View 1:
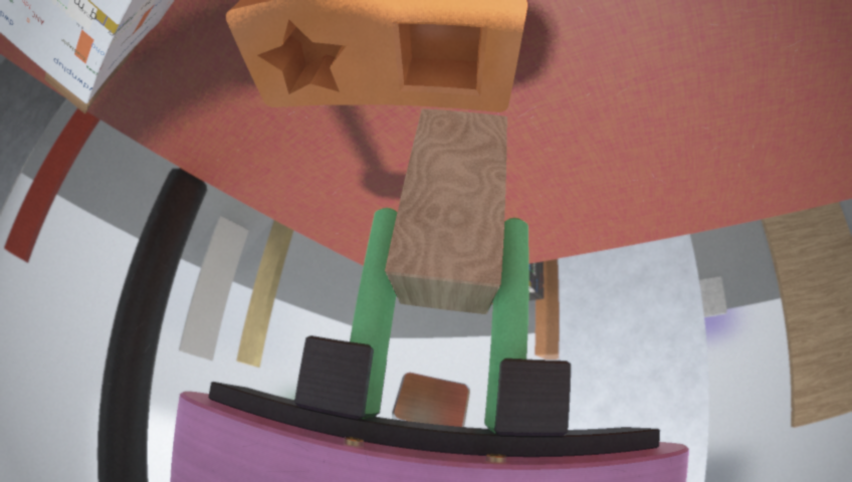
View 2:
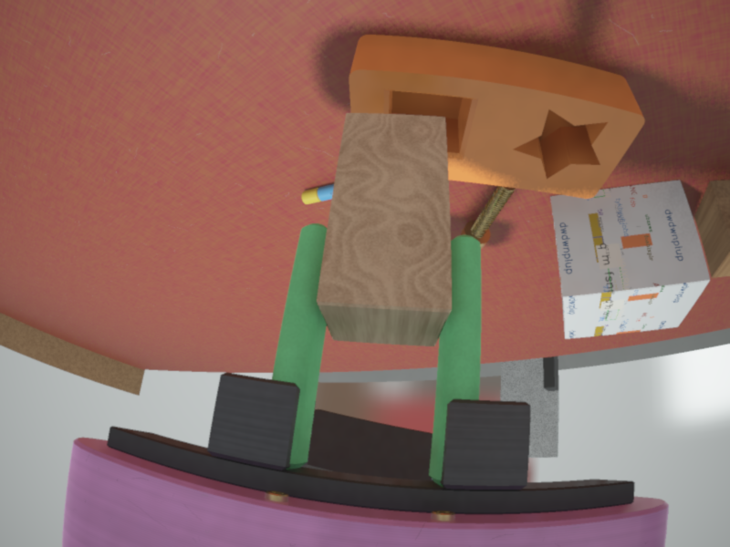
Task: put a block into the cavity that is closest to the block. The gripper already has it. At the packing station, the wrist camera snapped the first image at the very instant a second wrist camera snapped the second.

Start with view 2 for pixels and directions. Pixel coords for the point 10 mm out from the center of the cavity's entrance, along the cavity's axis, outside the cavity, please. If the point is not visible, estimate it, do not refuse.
[426, 143]
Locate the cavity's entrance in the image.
[427, 126]
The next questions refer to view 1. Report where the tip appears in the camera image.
[463, 139]
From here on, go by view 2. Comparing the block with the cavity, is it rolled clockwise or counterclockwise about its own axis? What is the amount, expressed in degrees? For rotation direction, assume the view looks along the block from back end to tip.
1 degree counterclockwise
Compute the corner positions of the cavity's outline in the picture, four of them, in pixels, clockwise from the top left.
[389, 93], [472, 101], [459, 156], [387, 149]
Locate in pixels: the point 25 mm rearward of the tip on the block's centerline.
[391, 204]
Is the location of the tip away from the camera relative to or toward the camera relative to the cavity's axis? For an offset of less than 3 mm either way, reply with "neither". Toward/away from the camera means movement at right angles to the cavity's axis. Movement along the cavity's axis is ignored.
Toward
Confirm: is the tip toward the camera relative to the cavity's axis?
Yes
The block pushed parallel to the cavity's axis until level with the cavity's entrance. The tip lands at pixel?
[400, 92]
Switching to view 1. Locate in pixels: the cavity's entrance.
[439, 60]
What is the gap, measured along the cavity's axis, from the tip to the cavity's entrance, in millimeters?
30.3
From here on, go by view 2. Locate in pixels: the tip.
[394, 146]
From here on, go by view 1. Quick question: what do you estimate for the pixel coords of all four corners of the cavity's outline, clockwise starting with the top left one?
[397, 25], [482, 29], [476, 92], [403, 87]
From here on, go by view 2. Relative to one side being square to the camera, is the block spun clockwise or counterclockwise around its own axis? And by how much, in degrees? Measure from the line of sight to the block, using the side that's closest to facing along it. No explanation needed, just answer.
1 degree counterclockwise
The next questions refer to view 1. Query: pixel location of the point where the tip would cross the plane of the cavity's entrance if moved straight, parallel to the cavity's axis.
[466, 92]
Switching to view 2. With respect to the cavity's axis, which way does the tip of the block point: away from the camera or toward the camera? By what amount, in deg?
0 degrees
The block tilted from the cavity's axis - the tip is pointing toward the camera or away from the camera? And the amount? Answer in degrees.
0 degrees
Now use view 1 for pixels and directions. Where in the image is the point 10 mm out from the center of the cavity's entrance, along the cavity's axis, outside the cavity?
[437, 73]
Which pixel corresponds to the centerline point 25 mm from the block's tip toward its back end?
[456, 189]
